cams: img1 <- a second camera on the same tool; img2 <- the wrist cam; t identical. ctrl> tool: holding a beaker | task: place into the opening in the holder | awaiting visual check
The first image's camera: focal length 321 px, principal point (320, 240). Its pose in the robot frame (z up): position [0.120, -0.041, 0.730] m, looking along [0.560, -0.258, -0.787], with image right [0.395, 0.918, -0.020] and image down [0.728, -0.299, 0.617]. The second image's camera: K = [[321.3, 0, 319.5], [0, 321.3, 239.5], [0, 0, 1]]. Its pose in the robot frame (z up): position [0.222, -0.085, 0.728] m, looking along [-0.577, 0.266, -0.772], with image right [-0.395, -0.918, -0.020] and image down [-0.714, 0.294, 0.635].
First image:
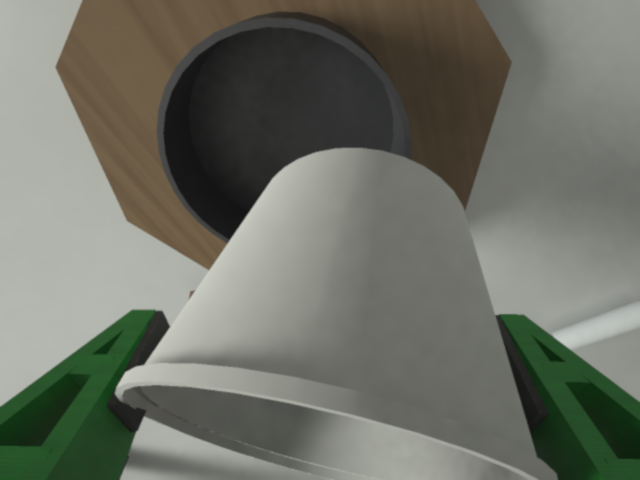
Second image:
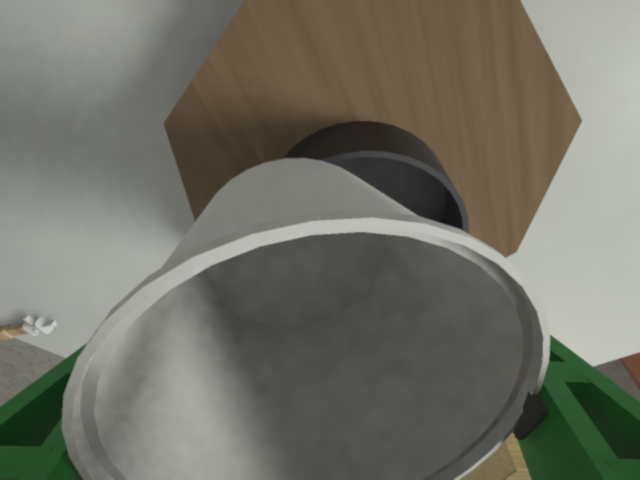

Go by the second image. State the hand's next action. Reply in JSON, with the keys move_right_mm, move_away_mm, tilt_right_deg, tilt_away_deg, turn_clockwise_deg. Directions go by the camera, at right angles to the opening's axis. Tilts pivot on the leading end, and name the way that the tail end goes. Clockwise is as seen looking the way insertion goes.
{"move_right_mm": 19.6, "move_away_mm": 12.2, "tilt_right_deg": -11, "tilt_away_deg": 11, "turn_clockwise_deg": 0}
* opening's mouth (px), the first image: (285, 167)
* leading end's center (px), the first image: (357, 235)
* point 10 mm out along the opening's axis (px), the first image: (281, 185)
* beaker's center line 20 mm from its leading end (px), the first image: (346, 301)
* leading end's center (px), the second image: (296, 253)
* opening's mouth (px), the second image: (360, 248)
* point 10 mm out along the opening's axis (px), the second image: (363, 269)
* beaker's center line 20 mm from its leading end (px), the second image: (305, 298)
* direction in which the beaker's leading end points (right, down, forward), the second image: [-0.16, -0.47, 0.87]
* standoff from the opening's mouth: 1.58 cm
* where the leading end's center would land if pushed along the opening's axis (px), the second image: (300, 220)
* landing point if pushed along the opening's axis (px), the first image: (353, 203)
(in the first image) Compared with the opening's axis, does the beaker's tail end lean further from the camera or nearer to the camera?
further
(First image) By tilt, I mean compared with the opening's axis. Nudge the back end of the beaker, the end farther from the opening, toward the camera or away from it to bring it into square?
Toward the camera
